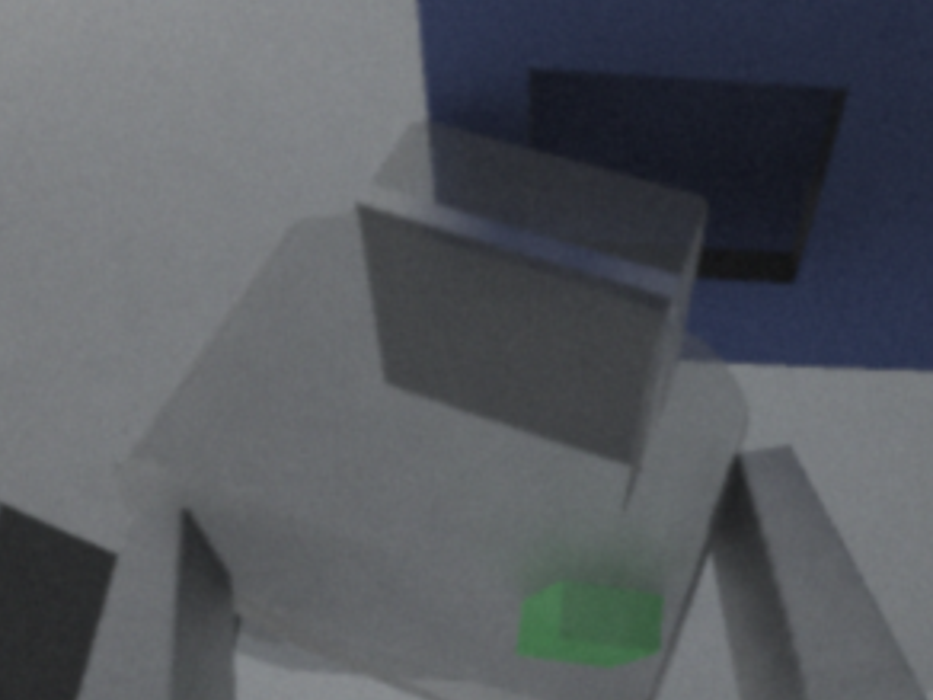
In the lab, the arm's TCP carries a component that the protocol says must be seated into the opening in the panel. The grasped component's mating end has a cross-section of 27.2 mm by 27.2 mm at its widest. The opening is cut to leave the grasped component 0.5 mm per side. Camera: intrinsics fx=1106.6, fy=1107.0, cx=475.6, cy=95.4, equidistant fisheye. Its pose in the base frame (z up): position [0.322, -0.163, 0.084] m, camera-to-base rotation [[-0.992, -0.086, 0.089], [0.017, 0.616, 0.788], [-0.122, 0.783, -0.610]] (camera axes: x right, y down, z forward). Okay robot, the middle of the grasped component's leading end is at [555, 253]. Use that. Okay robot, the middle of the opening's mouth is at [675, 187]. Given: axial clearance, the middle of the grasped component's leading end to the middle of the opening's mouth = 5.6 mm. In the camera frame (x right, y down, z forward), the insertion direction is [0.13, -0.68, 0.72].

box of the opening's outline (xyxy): [528, 67, 849, 284]
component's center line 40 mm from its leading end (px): [369, 620]
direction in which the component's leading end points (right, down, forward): [0.39, -0.62, 0.68]
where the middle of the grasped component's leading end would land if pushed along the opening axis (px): [560, 209]
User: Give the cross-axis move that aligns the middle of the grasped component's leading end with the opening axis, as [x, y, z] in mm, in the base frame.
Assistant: [-10.8, -4.7, -0.6]
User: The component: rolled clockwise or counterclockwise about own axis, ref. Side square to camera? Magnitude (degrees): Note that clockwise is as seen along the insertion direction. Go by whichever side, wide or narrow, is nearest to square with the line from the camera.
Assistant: counterclockwise, 14.9°
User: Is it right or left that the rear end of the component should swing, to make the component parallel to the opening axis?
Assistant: right
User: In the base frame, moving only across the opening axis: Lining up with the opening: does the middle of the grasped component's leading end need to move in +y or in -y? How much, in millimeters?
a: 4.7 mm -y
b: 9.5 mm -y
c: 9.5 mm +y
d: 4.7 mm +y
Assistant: a
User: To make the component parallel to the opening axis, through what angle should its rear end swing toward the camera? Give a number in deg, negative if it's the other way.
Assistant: -2.1
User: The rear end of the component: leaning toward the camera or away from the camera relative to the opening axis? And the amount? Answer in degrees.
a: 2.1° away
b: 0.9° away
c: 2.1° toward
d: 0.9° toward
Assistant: c
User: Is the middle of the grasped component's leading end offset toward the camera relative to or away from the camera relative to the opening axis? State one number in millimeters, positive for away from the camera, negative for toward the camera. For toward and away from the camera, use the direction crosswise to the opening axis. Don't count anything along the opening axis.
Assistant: 4.1
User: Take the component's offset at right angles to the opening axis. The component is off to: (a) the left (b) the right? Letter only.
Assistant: a
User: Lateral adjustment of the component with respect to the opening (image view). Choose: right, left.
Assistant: Right
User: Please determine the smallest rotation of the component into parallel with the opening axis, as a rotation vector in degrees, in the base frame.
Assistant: [-1, -16, -2]
